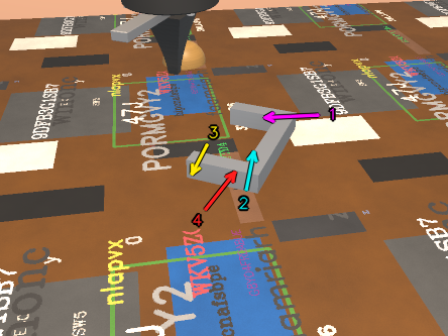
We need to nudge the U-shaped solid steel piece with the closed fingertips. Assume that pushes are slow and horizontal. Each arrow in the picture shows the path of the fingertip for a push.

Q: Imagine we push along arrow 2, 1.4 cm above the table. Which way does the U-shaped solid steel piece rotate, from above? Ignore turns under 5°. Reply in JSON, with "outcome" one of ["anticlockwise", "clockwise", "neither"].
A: {"outcome": "neither"}
